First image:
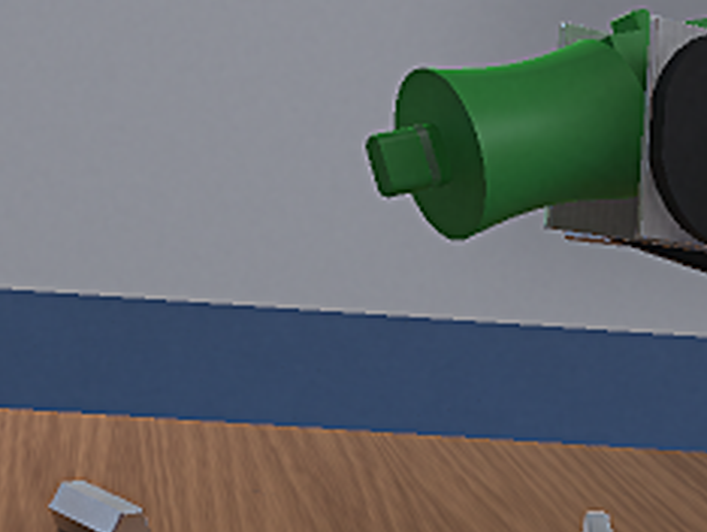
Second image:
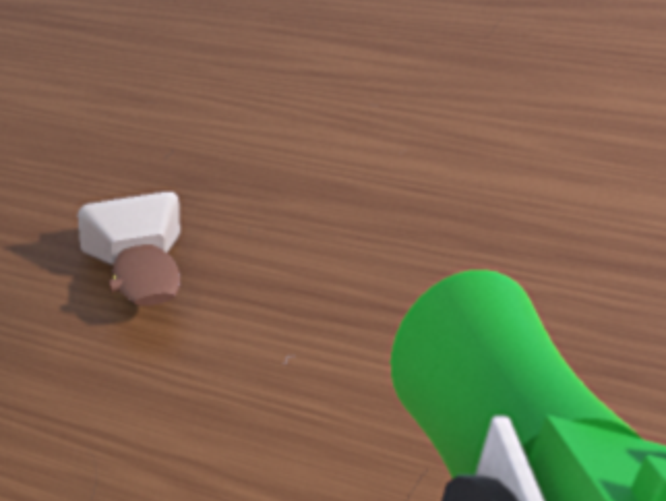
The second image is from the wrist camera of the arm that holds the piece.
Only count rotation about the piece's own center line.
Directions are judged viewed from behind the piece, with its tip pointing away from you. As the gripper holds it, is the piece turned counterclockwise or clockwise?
clockwise

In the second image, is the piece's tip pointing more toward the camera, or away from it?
away
